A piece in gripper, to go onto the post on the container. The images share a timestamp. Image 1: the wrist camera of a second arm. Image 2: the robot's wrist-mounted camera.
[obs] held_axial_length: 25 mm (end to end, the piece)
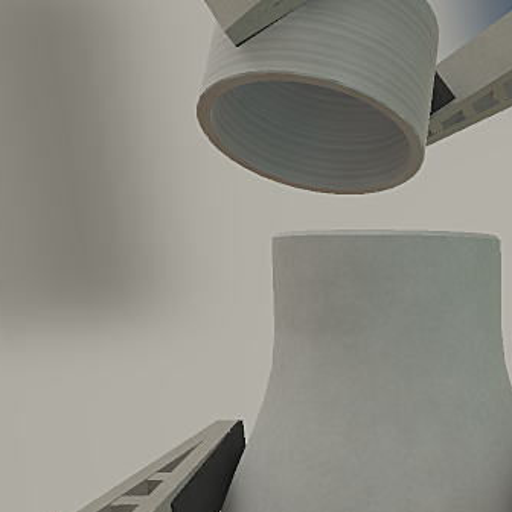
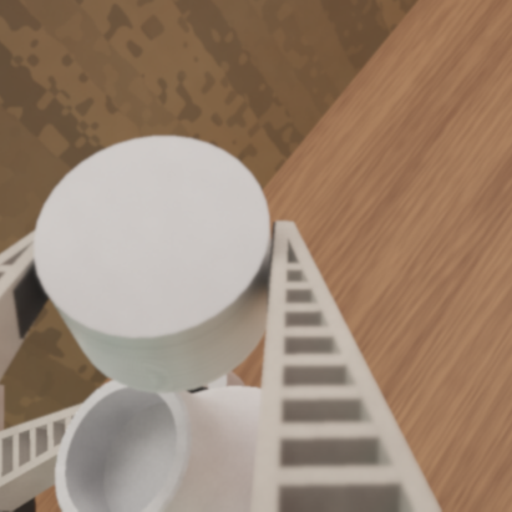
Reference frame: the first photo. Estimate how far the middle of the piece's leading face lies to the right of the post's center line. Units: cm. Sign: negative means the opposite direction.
-1.13
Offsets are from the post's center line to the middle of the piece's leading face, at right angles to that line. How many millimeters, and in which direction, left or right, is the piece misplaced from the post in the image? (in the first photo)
11.3 mm, left
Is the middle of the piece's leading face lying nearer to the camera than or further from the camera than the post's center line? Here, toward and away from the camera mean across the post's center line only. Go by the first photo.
further
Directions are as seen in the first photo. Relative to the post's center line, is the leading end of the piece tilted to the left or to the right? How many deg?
left, 8.6°
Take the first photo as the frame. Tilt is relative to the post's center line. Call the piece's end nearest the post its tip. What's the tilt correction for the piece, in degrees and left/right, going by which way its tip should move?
8.6° right
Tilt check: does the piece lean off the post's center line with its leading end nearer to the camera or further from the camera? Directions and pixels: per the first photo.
nearer
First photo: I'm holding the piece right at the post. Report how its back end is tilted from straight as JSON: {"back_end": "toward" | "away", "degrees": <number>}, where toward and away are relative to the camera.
{"back_end": "away", "degrees": 22.8}
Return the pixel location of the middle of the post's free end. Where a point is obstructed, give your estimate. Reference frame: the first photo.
[389, 235]
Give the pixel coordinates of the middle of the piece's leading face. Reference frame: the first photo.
[313, 140]
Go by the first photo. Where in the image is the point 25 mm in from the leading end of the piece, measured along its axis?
[333, 21]
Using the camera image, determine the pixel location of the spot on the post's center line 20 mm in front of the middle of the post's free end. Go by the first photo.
[386, 97]
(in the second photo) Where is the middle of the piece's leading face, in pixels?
[174, 296]
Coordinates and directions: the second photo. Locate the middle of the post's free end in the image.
[119, 452]
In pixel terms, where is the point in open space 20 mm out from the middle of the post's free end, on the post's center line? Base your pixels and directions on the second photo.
[54, 429]
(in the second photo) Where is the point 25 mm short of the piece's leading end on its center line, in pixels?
[153, 229]
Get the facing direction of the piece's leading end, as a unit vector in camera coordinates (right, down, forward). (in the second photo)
[-0.02, 0.56, 0.83]
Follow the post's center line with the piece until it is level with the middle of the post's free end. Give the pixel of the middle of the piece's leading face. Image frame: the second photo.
[220, 327]
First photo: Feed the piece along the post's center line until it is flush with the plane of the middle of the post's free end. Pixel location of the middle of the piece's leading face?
[316, 243]
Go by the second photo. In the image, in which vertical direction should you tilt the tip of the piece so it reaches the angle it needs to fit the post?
Up
